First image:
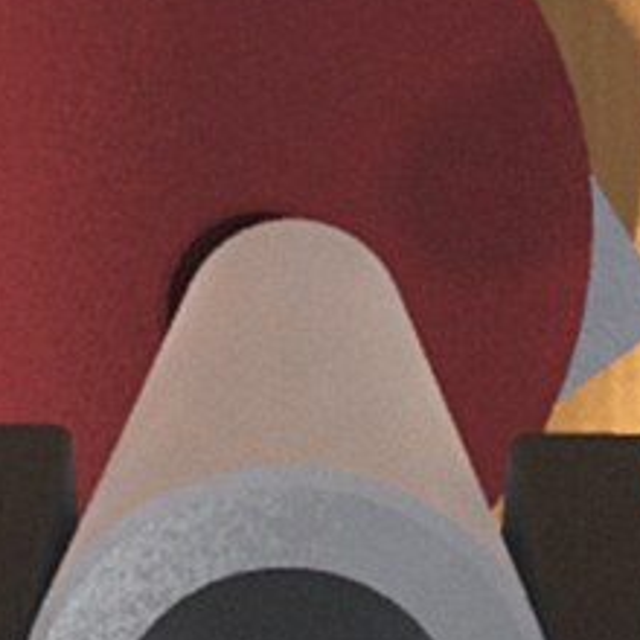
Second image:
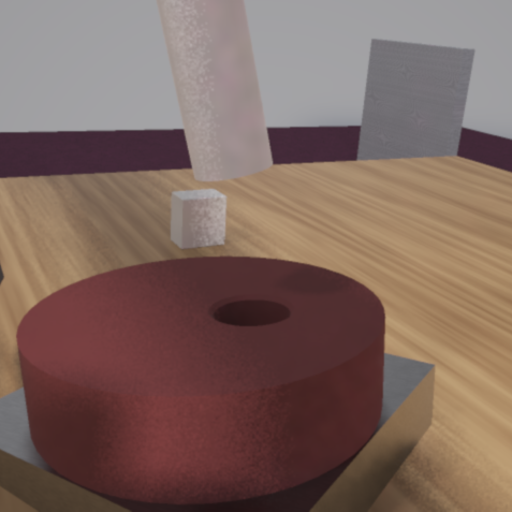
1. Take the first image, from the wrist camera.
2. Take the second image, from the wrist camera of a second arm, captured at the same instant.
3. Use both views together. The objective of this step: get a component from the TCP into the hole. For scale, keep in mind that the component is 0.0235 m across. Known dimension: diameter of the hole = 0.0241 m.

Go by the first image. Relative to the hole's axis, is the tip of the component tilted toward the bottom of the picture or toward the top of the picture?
down
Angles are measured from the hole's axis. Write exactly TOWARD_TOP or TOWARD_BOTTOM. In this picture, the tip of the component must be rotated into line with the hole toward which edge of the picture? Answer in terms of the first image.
TOWARD_TOP
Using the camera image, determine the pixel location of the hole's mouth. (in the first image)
(262, 308)
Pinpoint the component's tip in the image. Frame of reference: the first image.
(292, 333)
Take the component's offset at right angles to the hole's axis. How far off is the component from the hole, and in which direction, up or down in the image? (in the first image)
4 mm up
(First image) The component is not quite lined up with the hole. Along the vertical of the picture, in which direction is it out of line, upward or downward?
Upward
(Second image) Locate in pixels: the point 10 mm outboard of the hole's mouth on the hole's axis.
(250, 278)
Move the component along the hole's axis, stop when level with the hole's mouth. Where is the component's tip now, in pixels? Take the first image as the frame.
(239, 278)
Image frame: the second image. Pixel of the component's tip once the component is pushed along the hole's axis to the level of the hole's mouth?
(238, 306)
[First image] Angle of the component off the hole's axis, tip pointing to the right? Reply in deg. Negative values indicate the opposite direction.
9
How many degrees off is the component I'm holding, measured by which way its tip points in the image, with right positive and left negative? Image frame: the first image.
9°
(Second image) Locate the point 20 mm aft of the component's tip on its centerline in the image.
(220, 102)
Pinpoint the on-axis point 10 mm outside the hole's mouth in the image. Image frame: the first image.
(273, 321)
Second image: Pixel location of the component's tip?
(233, 170)
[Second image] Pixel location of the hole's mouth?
(251, 309)
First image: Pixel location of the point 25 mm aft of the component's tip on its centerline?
(291, 370)
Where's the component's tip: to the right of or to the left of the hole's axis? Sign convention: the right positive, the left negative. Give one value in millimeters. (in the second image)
-4
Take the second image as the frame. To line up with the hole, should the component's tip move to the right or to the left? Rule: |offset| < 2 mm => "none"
right
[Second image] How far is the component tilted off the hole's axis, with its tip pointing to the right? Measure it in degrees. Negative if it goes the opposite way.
9
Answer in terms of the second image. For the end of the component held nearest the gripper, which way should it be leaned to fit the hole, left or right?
right
